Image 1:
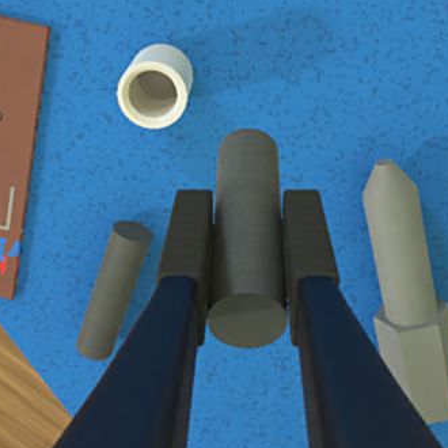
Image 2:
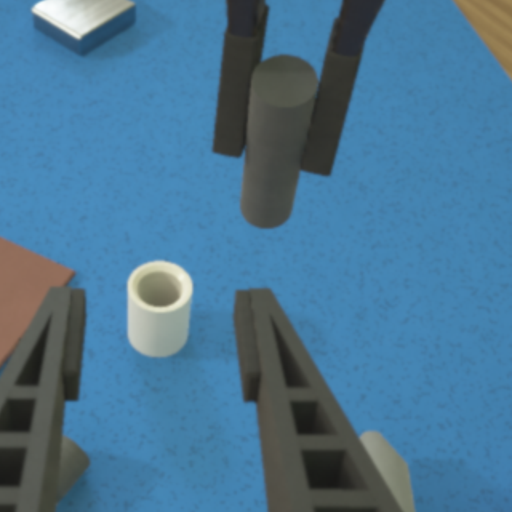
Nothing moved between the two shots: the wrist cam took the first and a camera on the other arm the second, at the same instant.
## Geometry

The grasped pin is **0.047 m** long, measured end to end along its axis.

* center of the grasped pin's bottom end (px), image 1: x=248, y=153
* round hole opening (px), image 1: x=152, y=95
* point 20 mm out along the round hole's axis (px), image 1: x=141, y=118
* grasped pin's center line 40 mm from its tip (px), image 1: x=247, y=289
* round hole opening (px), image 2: x=160, y=286
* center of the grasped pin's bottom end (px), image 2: x=266, y=206
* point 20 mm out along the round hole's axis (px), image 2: x=162, y=240
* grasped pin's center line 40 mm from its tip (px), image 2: x=281, y=103
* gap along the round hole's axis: 41.8 mm
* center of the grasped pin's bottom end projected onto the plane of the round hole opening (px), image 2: x=247, y=309
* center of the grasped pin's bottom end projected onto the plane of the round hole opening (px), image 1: x=248, y=98

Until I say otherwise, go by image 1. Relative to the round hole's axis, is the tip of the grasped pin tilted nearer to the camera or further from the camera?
nearer

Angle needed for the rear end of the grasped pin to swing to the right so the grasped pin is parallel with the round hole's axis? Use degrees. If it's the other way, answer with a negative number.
-3.0

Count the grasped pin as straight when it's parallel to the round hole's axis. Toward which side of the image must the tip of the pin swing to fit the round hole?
Right
